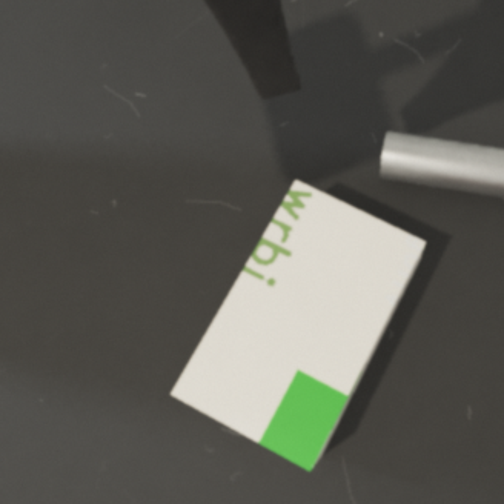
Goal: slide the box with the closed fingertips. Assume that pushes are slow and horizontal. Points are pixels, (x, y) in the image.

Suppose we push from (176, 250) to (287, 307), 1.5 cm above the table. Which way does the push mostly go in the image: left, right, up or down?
right

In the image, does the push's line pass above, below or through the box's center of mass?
Through it

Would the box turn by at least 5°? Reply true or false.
false
